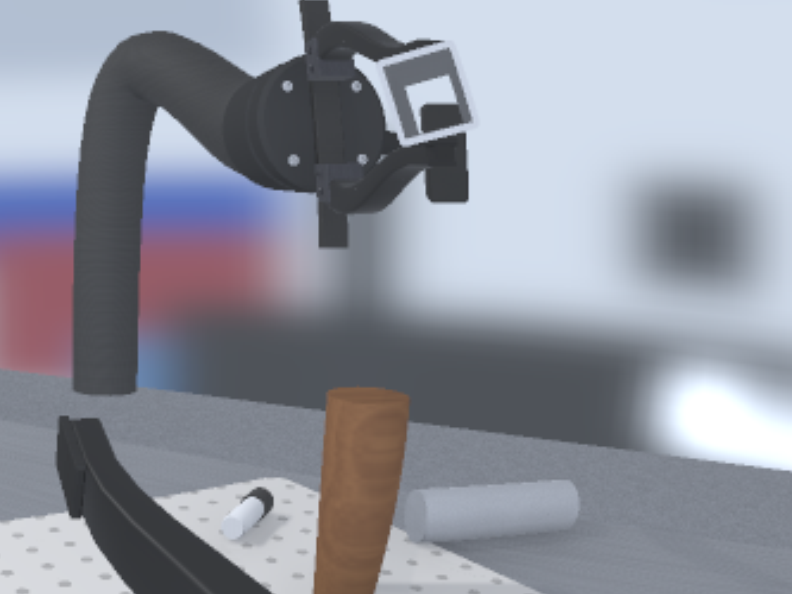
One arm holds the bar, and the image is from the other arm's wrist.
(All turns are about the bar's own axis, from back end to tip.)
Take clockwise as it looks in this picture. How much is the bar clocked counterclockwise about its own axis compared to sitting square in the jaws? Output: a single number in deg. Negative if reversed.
13
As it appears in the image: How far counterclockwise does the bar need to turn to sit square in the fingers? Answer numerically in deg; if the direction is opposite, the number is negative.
-13
